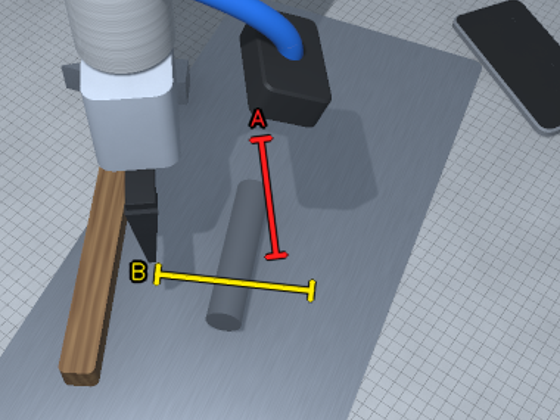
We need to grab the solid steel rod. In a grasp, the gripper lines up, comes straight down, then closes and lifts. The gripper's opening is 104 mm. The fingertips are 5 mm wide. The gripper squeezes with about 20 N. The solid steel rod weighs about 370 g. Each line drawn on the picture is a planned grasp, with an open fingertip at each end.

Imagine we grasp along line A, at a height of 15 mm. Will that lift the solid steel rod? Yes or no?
No
